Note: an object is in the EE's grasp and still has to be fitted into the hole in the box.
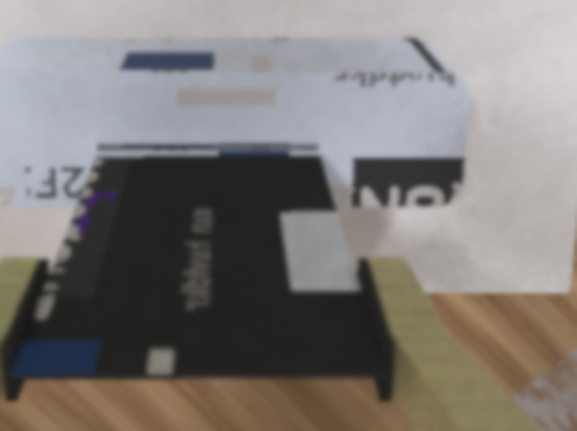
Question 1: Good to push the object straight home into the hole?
Yes. It's lined up and straight, so push it straight in.

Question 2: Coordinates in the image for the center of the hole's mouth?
(208, 147)

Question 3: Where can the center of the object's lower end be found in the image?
(208, 156)

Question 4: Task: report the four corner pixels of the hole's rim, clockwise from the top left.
(98, 143), (317, 143), (317, 151), (98, 151)

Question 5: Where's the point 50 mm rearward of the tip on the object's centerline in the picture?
(203, 257)

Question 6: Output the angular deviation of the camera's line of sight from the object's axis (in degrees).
22 deg

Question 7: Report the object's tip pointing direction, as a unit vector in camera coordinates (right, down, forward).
[-0.01, -0.25, 0.97]

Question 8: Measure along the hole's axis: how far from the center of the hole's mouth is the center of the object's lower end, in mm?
7 mm

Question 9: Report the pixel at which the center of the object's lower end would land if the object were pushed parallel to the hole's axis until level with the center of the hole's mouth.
(209, 146)

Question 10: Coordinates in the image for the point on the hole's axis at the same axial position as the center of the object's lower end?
(207, 157)

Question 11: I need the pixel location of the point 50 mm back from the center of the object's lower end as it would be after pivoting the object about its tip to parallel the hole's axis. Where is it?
(201, 257)
